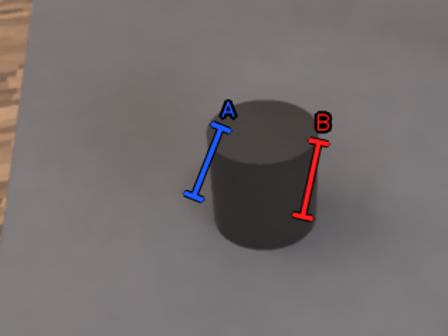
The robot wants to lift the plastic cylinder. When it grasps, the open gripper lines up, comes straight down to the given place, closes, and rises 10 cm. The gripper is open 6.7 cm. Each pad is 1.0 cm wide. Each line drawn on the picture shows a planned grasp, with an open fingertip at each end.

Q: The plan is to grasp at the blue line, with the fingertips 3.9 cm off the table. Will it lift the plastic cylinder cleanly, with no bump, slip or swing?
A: No
